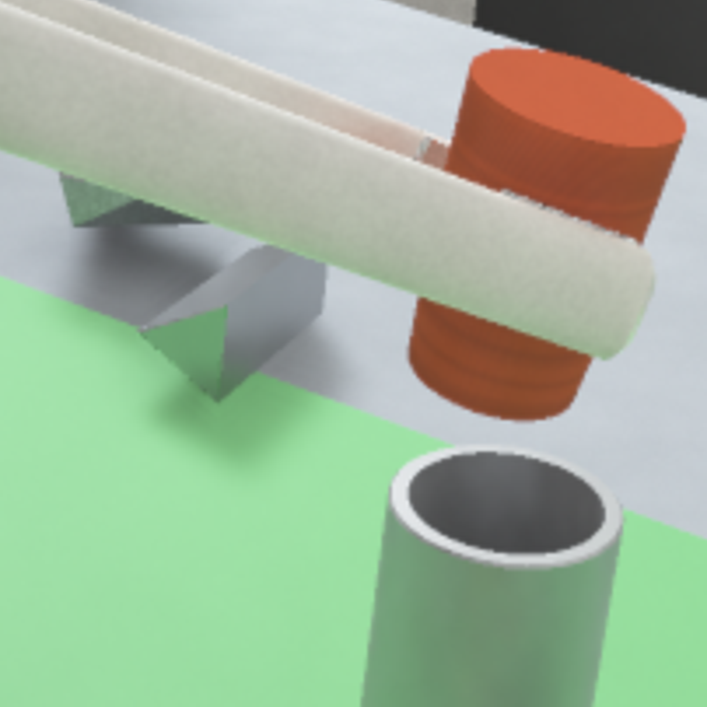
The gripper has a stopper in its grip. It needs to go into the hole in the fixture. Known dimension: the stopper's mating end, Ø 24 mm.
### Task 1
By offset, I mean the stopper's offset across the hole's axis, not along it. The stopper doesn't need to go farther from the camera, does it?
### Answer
Yes, it does.
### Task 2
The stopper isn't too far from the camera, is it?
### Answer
No, it isn't.
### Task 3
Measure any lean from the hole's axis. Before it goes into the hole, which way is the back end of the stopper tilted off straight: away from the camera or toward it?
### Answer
The back end is tilted 4° toward the camera.
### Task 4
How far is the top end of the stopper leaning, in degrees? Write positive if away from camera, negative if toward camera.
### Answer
-4°
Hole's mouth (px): (507, 500)
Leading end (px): (491, 371)
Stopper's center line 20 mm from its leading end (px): (538, 224)
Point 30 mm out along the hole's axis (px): (540, 279)
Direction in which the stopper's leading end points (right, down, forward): [-0.29, 0.90, 0.32]
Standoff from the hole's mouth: 19.6 mm
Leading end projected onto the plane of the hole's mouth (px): (471, 517)
